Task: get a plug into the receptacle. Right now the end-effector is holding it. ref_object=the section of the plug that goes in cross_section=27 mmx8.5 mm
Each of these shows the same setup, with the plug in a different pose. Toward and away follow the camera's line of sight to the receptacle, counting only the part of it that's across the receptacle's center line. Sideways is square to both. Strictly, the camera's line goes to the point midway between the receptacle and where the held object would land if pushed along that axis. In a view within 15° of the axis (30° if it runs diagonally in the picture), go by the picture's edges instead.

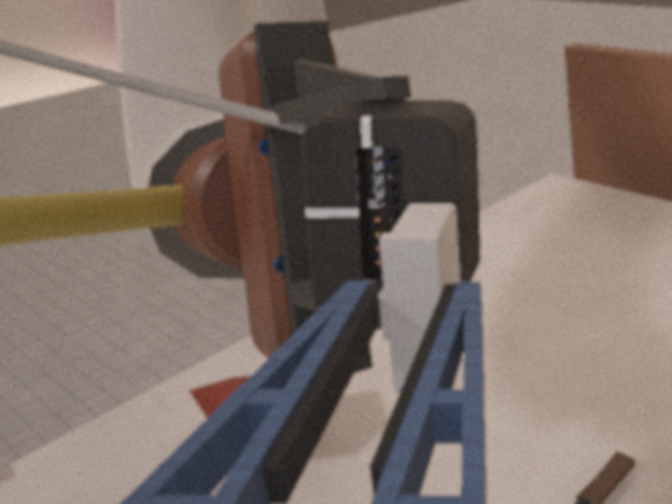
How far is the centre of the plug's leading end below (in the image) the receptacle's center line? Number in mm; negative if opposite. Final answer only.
7

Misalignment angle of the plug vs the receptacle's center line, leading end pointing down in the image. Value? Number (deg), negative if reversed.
-6

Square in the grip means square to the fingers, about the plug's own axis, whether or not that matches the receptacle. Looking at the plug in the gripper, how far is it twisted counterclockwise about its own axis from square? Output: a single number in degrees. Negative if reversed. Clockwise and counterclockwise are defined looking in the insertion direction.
0

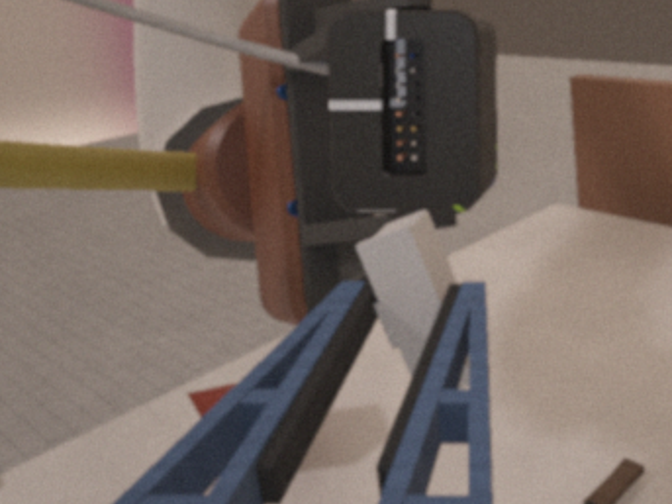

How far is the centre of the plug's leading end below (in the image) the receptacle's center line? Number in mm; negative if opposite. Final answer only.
31

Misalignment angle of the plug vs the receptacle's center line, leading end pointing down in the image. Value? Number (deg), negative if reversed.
-1

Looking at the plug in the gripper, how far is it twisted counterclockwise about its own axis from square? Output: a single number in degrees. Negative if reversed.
21

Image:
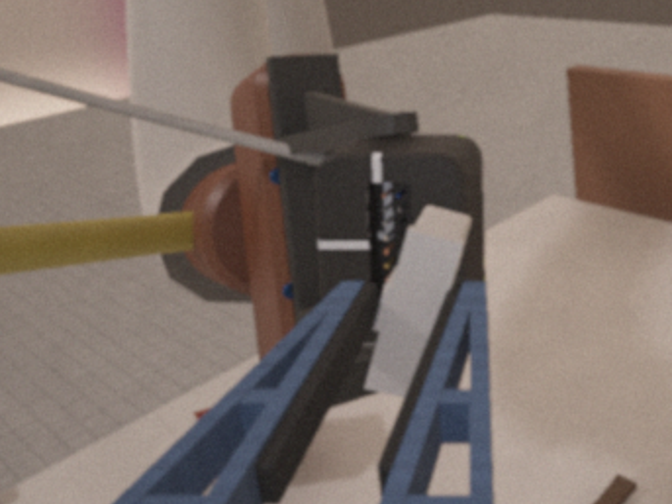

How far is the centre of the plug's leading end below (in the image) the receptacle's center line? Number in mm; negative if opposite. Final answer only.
0

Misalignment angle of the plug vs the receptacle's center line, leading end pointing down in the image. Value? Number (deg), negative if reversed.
-2

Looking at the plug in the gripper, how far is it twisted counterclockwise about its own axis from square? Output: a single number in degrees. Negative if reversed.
-17

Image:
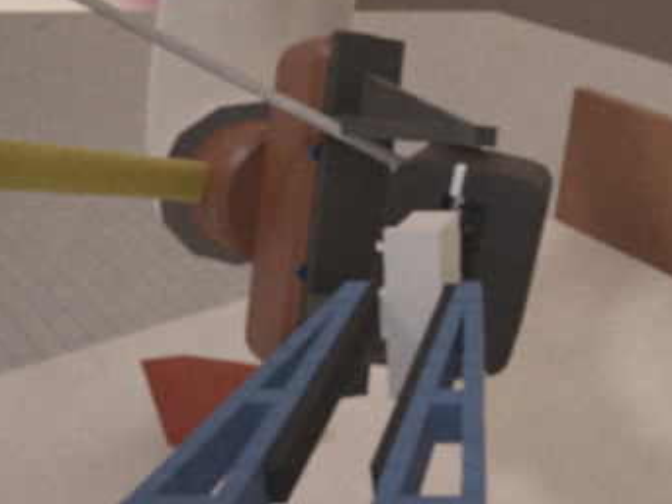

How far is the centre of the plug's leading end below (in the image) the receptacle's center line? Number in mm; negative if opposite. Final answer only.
0

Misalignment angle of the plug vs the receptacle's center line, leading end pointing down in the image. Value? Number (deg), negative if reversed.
0

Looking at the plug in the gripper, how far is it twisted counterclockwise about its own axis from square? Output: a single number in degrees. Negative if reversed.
0

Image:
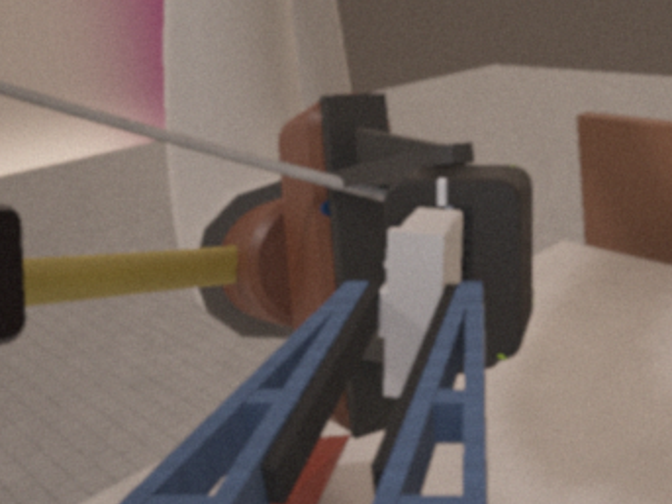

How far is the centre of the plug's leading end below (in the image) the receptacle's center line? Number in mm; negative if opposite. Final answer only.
-6

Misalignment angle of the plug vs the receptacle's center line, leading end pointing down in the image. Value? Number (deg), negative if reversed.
-5

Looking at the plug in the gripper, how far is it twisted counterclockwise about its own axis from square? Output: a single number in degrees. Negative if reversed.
-4

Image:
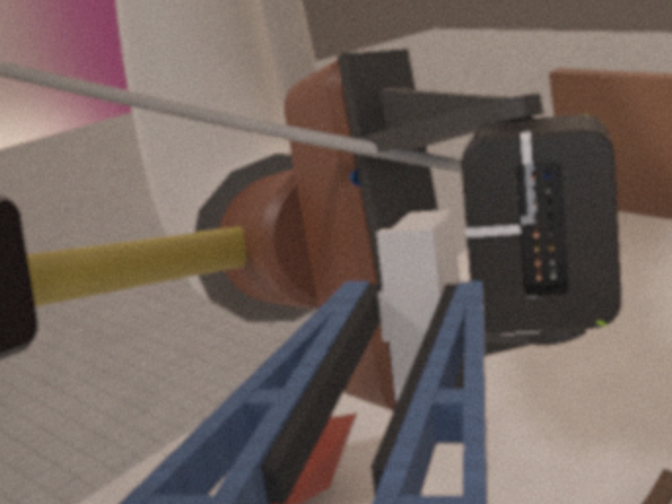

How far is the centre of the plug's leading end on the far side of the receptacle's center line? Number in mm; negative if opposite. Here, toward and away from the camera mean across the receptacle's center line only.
11

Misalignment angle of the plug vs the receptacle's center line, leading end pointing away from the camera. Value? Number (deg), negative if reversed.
0

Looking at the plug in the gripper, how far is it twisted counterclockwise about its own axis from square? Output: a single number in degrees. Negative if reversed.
5

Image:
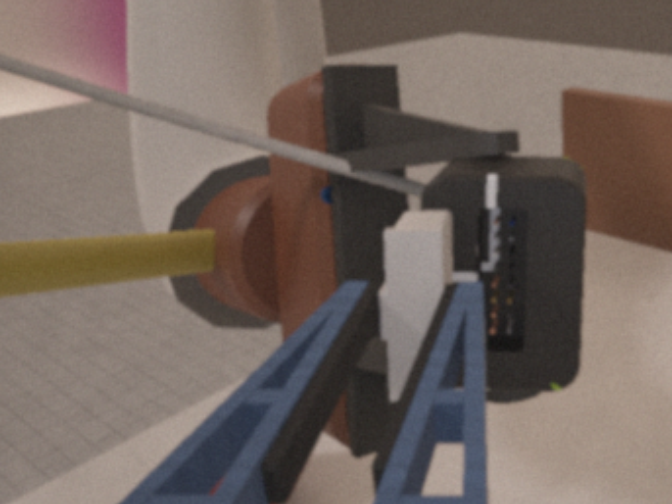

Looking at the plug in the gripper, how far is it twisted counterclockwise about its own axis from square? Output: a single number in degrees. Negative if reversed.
0

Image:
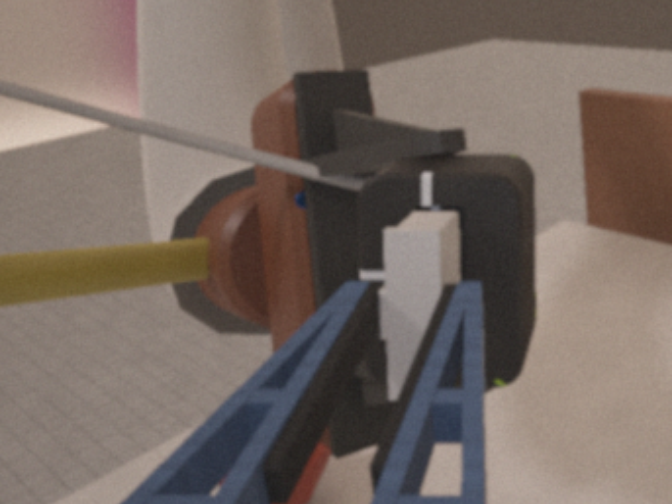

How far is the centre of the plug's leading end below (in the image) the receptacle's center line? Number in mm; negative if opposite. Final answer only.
0

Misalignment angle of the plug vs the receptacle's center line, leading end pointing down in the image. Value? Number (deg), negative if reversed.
0

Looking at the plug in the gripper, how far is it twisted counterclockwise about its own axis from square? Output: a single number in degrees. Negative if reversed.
0
